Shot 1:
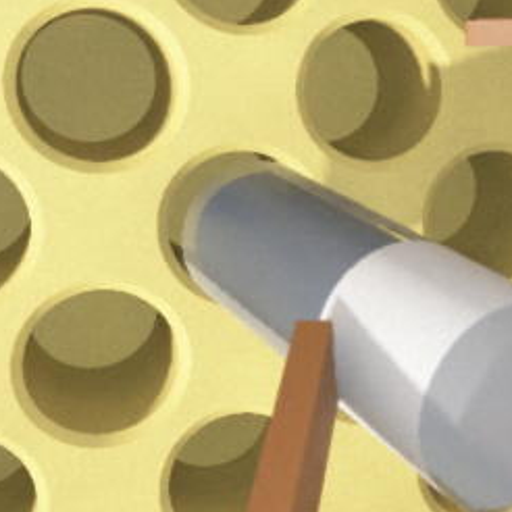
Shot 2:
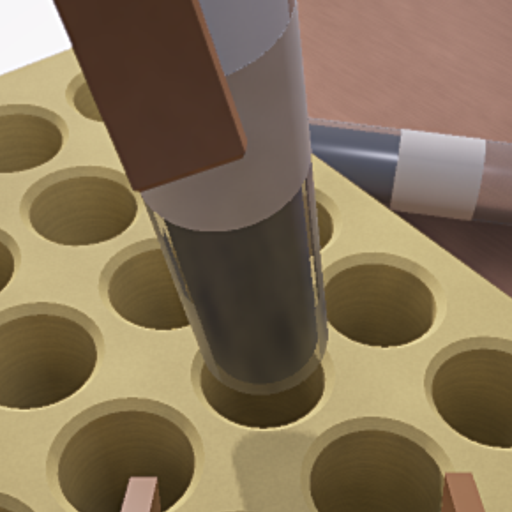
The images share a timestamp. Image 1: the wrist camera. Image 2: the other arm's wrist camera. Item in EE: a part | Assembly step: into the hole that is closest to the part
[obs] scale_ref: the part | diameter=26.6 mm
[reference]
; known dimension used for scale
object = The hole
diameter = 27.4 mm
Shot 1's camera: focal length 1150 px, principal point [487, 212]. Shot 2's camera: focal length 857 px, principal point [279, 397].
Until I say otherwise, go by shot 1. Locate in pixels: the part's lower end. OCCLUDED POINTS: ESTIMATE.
[253, 232]
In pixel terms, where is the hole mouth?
[243, 224]
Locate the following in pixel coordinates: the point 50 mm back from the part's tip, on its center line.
[386, 321]
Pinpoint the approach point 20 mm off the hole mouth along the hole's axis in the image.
[261, 241]
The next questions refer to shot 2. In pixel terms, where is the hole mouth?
[263, 372]
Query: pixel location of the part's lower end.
[264, 339]
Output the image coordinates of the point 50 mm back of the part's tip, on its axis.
[227, 180]
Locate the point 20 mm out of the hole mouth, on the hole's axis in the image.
[264, 308]
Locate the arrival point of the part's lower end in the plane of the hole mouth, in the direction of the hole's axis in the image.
[263, 372]
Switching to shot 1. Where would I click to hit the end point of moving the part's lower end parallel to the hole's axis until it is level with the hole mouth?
[243, 224]
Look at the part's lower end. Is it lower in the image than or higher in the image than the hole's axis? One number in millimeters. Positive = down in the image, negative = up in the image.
0
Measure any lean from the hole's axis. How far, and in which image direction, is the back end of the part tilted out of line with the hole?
13° to the right
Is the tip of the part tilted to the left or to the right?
The tip is tilted to the left.
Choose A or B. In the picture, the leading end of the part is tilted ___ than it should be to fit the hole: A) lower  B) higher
B
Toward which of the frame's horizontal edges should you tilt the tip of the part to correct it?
Toward the bottom edge
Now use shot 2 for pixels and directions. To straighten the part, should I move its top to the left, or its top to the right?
Top to the right
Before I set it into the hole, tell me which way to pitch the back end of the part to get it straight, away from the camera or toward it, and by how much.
Away from the camera by 12°
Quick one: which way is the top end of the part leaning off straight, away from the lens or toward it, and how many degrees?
Toward the lens, 12°
